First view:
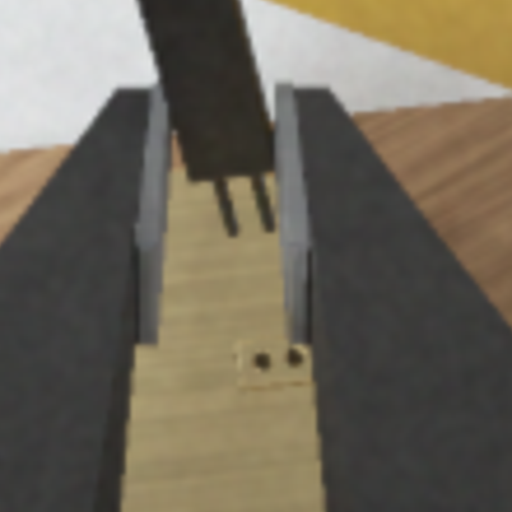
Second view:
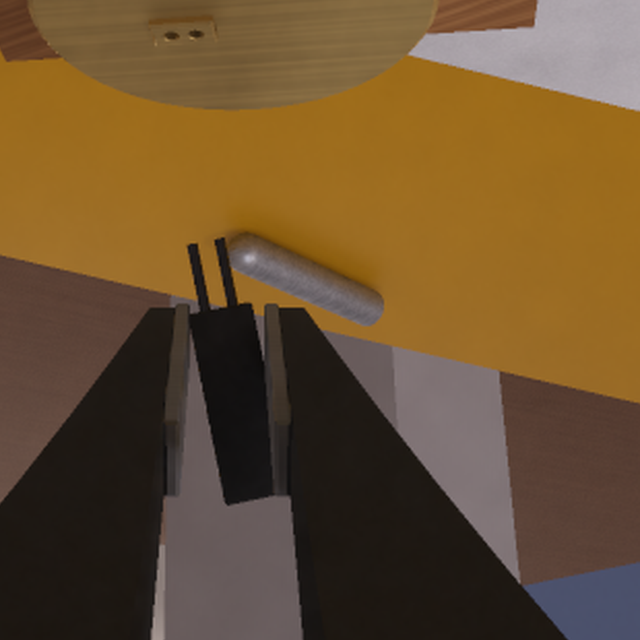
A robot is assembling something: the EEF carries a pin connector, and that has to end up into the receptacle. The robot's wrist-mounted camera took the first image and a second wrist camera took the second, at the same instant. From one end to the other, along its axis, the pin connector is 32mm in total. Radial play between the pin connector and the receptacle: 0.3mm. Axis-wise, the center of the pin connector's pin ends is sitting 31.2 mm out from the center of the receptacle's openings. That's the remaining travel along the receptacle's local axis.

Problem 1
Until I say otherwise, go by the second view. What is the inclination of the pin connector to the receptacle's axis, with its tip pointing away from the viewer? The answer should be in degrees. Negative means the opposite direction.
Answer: -17
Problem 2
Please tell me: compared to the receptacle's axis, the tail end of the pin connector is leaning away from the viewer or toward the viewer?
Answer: Away
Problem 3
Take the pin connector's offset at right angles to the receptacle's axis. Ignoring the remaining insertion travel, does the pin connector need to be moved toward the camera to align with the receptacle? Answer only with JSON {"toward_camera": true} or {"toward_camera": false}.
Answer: {"toward_camera": false}
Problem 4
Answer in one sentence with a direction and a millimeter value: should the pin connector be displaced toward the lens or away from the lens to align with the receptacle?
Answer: It should be displaced 1 mm away from the lens.
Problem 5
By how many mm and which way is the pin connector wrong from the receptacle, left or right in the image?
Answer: 3 mm right
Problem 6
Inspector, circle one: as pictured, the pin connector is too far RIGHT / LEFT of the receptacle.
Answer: Right
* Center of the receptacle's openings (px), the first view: (278, 358)
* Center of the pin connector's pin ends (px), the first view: (251, 229)
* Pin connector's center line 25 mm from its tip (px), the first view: (196, 25)
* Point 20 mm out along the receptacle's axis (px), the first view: (283, 273)
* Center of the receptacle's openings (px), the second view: (183, 36)
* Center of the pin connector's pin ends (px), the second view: (205, 241)
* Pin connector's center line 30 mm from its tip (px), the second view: (254, 482)
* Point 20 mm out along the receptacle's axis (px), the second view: (181, 165)
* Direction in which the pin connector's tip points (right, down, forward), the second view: [-0.20, -0.96, 0.19]
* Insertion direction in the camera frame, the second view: [0.00, -0.88, 0.47]
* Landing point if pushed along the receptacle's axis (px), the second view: (207, 31)
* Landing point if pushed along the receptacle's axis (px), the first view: (247, 368)
